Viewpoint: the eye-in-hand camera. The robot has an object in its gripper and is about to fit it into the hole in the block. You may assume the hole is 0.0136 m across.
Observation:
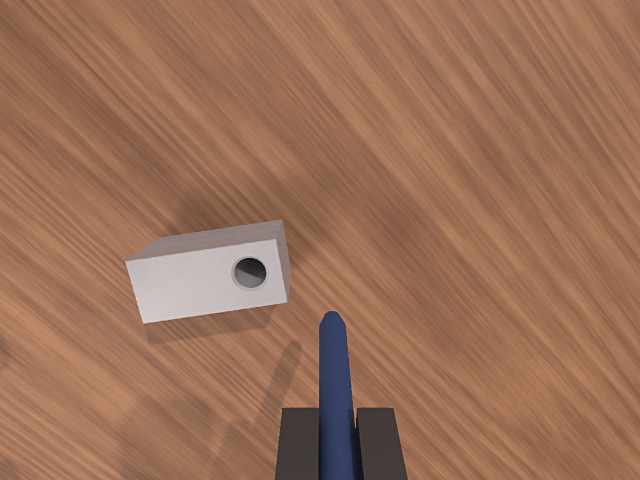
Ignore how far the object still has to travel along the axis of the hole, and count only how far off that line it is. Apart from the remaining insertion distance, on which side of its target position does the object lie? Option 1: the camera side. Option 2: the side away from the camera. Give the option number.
2
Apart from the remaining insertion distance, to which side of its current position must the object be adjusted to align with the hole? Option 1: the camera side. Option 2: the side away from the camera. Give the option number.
1
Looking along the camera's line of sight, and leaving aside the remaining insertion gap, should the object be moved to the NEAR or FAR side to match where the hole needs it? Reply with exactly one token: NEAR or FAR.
NEAR
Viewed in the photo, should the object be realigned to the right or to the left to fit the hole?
Left
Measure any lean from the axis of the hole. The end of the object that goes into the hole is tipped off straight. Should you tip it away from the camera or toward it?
away
